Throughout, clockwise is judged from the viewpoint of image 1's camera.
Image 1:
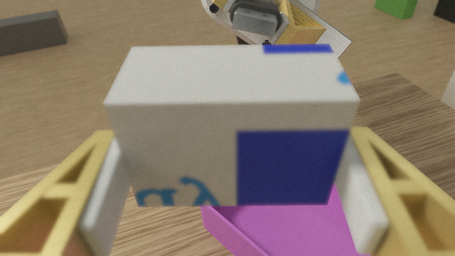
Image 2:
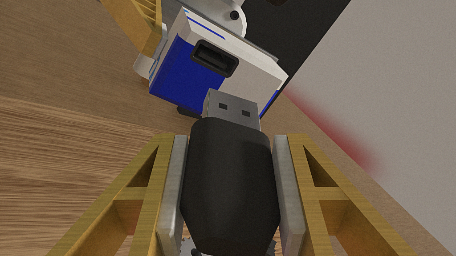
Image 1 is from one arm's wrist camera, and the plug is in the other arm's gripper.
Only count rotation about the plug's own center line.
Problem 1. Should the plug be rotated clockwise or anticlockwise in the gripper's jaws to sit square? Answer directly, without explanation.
Clockwise
